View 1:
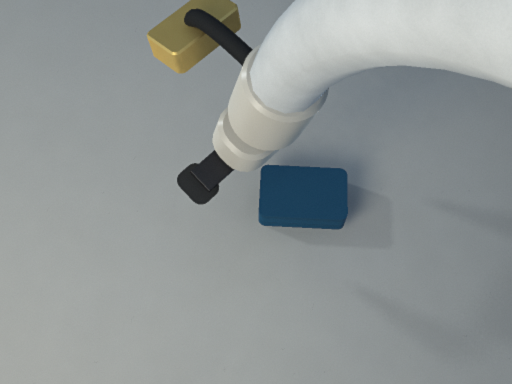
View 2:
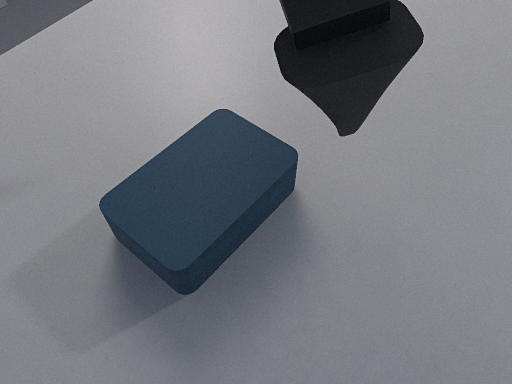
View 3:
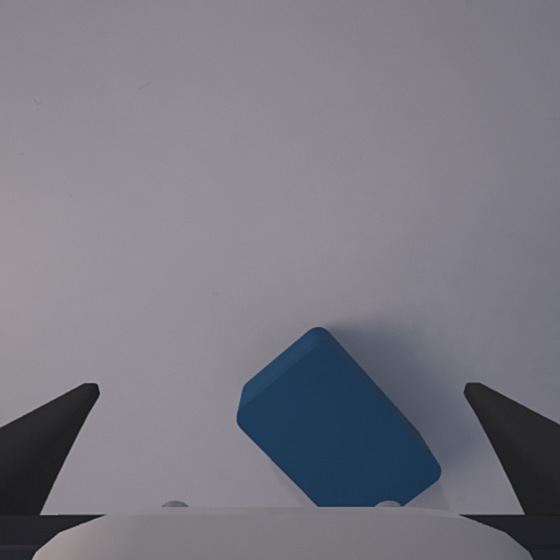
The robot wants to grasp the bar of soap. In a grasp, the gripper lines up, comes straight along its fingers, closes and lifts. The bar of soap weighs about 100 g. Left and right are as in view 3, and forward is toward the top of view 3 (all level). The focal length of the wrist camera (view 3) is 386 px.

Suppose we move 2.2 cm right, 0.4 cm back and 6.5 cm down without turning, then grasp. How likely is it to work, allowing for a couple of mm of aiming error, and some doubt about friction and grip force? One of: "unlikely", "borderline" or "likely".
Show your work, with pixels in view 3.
Open fingertips: [211, 335] and [446, 334]
Their height above the table: 1.5 cm
Way in: clear.
The fingers overlap it by 1.3 cm from their tips.
They only catch its edge, so the first finger pushes it aside.
Answer: unlikely

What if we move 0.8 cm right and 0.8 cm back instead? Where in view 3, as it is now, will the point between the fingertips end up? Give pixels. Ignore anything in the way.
[308, 413]

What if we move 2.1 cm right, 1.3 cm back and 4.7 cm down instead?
[331, 367]

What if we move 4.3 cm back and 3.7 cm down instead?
[281, 446]

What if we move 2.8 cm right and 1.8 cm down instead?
[361, 366]

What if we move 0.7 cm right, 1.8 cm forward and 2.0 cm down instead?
[302, 313]

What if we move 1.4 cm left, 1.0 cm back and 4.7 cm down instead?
[249, 361]

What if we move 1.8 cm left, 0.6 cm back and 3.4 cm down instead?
[234, 365]
